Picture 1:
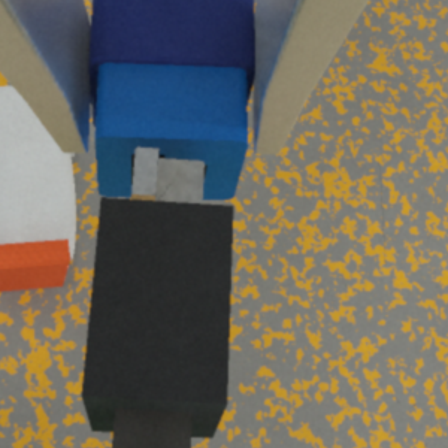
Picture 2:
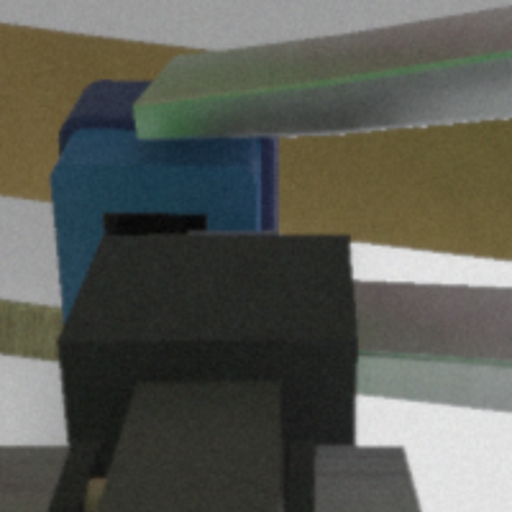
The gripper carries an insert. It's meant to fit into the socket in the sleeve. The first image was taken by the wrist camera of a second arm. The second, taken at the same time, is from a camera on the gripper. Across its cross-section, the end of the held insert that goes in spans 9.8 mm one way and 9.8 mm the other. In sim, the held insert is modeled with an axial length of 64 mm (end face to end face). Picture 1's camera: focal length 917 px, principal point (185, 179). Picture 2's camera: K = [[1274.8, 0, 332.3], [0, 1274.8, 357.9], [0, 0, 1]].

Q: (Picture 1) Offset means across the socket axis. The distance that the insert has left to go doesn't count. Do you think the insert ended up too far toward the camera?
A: Yes
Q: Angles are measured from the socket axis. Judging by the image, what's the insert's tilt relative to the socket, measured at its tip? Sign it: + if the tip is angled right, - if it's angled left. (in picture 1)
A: 3°
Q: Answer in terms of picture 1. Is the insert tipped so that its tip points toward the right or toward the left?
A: Its tip points toward the right.
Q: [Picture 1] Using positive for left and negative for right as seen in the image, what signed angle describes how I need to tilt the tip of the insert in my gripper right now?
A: 3°
